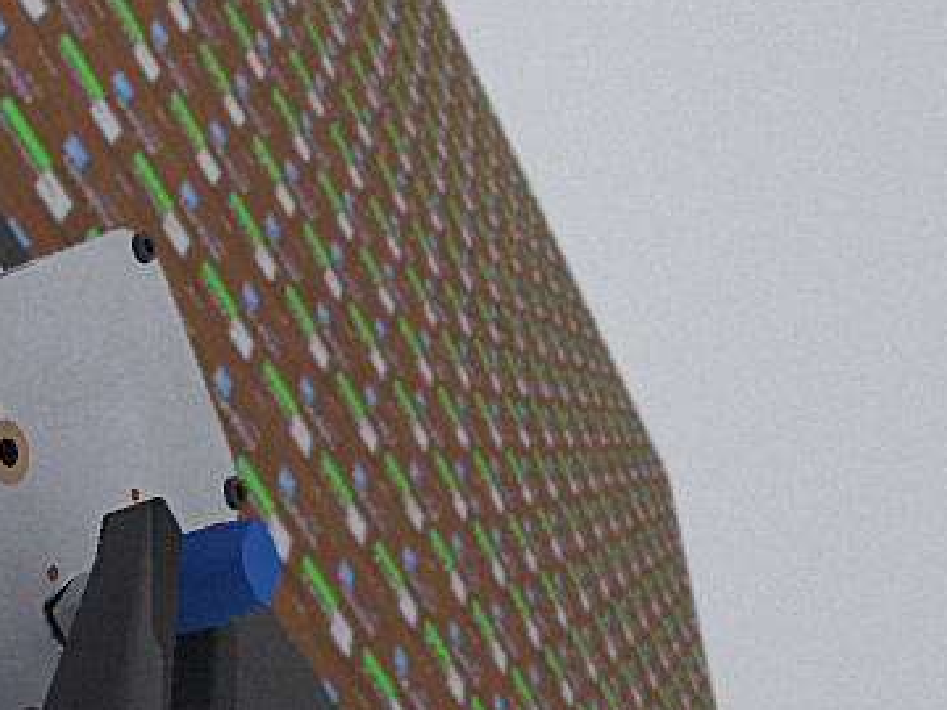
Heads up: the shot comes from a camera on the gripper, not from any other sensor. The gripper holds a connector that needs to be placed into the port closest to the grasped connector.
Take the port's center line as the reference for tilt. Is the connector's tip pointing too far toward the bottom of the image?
Yes
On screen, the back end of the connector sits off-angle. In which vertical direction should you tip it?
Down
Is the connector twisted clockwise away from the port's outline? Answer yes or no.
No
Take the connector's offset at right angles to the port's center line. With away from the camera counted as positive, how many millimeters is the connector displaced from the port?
-1 mm
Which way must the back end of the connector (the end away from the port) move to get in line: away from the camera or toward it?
Toward it
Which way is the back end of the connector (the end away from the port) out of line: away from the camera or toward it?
Away from the camera
